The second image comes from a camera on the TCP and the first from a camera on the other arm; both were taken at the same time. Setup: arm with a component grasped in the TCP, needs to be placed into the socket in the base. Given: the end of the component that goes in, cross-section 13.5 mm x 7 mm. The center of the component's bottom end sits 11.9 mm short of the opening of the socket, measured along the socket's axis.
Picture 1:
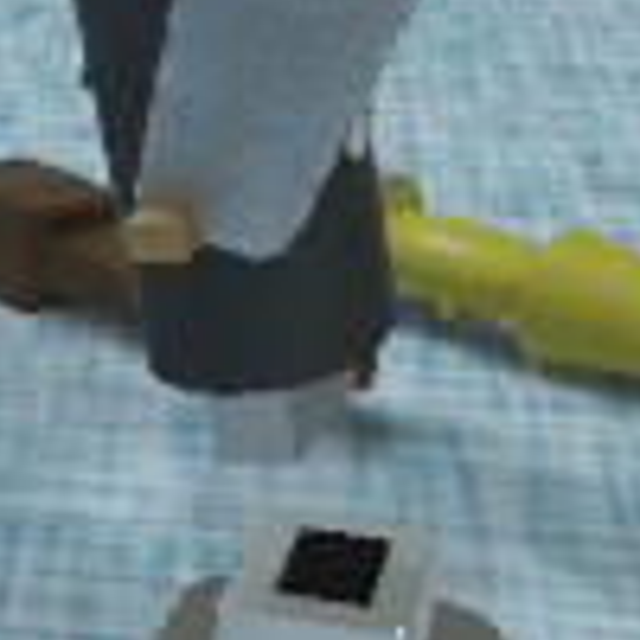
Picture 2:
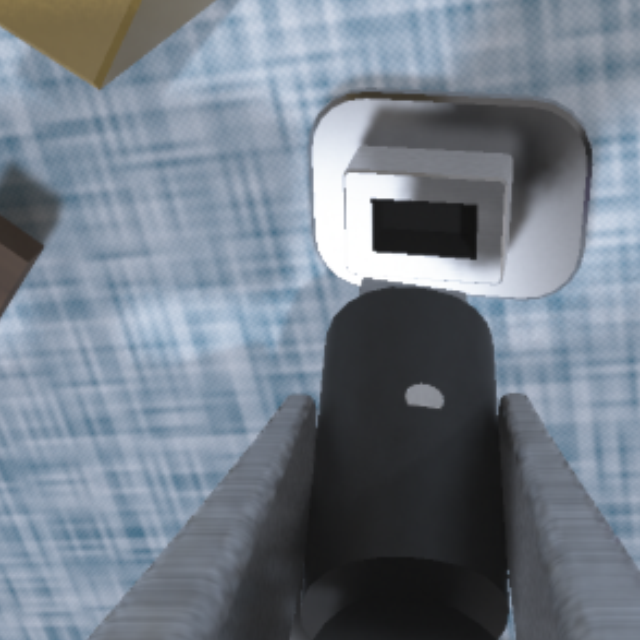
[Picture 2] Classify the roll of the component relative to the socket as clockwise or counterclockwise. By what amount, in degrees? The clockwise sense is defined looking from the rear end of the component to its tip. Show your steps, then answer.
Across its tip, its midline runs from x=360, y=296 to x=458, y=310
Matched to the socket, that would run from x=359, y=303 to x=459, y=303
So it's rolled about 12° clockwise
=> clockwise, 12°
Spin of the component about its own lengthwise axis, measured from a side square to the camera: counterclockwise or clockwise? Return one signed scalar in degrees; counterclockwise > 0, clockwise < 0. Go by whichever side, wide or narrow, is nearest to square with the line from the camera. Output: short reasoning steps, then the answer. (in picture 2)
Across its tip, its midline runs from x=360, y=296 to x=458, y=310
Square to the camera, that would run from x=359, y=302 to x=459, y=304
So it's rolled about 10° clockwise
=> -10
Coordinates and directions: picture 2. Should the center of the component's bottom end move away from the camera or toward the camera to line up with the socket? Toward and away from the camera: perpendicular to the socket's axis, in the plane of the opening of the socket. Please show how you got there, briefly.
Picture 2: tip at x=409, y=303, socket at x=423, y=229
Picture 1: tip at x=288, y=426, socket at x=333, y=565
Let g be the gap along the axis, d the offset away from picture 2's camera, and s the offset to the right in picture 2
s ≈ 1.4 mm
In picture 2 it looks 9.5 mm out along the axis: 0.42 g + 0.91 d - 0.01 s = 9.5
In picture 1 it looks 11.1 mm out along the axis: 0.91 g + 0.16 d - 0.38 s = 11.1
Solving: g = 11.9 mm, d = 5.0 mm
=> toward
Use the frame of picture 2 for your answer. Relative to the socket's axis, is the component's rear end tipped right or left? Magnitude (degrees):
right, 12°
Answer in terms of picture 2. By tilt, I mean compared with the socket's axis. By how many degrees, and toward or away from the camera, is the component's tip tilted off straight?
11 degrees, toward the camera.
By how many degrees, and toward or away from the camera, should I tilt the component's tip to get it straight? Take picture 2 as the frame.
11 degrees, away from the camera.
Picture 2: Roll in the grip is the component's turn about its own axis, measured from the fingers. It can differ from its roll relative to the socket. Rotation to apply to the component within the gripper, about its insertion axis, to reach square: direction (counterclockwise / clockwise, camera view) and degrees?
counterclockwise, 12°
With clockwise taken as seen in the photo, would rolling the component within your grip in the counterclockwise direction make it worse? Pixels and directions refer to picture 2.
No
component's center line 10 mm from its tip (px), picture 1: x=268, y=318
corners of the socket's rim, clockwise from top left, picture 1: x=300, y=525, x=393, y=540, x=369, y=608, x=271, y=592
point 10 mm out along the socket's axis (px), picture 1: x=347, y=456
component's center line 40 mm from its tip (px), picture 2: x=405, y=563
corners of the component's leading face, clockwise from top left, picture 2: x=364, y=276, x=464, y=291, x=452, y=329, x=356, y=315
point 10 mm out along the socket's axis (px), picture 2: x=412, y=260
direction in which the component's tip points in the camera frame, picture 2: [0.01, -0.71, 0.70]
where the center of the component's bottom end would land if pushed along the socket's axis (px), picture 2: x=422, y=263
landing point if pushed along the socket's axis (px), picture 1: x=273, y=555
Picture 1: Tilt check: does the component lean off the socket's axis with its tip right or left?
right
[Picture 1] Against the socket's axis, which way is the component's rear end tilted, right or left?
left
